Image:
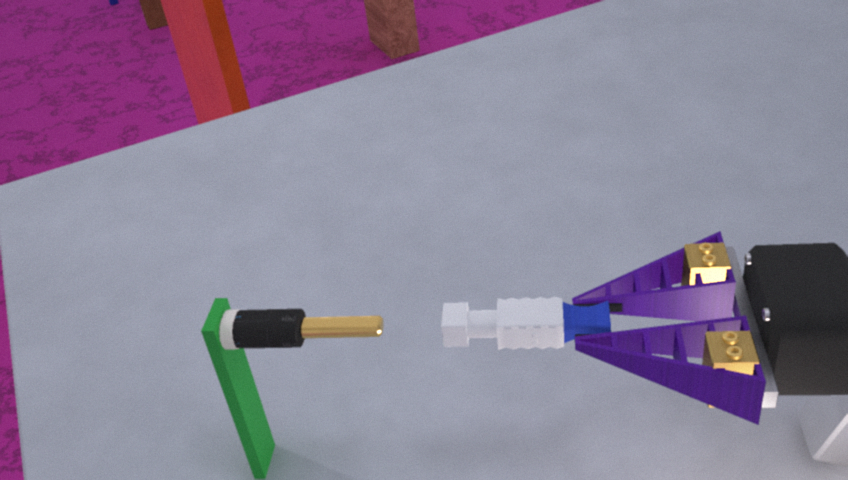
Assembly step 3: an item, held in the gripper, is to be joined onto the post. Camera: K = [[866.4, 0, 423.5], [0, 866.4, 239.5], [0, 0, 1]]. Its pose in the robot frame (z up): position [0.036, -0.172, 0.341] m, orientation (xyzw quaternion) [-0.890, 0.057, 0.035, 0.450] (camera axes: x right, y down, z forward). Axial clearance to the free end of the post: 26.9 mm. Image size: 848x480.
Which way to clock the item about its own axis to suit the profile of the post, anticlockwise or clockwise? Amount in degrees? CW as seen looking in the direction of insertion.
0.0°
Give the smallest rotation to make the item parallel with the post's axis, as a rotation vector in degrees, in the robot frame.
[0, 0, 0]
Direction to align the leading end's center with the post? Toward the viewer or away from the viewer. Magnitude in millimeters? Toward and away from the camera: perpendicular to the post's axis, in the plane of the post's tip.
Hard to tell from this view: somewhere between 7.0 mm toward and 3.0 mm away. I'd look again from closer, or from another side.
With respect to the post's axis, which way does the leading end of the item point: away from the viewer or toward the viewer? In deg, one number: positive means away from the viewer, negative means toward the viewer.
0.0
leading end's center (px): (443, 324)
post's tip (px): (382, 326)
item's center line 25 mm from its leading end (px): (502, 323)
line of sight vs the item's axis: 83.0°
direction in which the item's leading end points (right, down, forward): [-0.99, 0.04, 0.14]
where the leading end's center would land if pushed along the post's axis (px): (382, 326)
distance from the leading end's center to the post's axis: 0.0 mm
